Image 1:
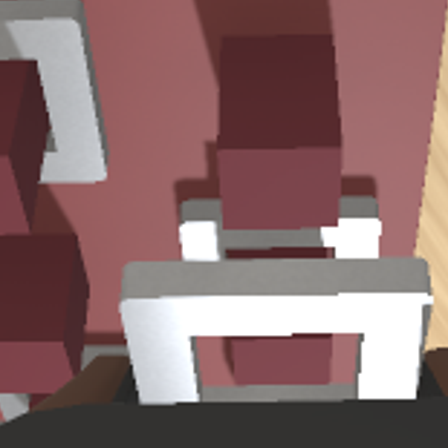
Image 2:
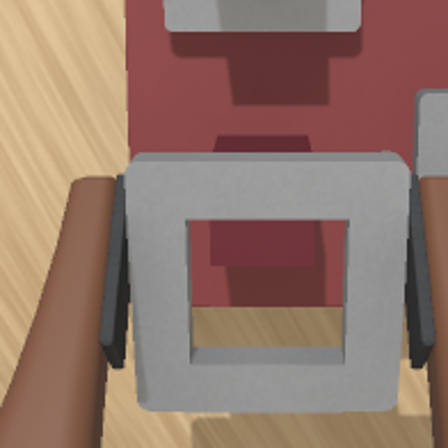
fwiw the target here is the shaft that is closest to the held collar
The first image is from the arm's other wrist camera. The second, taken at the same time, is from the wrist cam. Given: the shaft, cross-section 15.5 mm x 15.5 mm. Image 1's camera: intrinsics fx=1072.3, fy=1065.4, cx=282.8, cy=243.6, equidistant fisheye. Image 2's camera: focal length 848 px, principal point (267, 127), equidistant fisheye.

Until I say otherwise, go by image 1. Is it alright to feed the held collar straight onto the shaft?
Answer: Yes. It's lined up and straight, so push it straight on.
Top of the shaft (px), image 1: (280, 190)
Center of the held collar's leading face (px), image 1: (277, 343)
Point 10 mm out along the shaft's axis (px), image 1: (281, 251)
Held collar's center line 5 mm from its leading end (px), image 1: (277, 380)
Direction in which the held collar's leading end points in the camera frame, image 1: [-0.02, -0.77, 0.63]
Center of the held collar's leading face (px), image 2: (267, 279)
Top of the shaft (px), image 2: (261, 217)
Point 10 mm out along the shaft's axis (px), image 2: (261, 238)
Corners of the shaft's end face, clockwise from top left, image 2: (208, 166), (315, 166), (313, 265), (210, 265)
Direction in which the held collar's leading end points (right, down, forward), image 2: [0.00, -0.20, 0.98]
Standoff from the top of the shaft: 23.8 mm
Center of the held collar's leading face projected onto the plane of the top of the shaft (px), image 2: (267, 219)
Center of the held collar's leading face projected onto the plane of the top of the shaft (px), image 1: (274, 188)
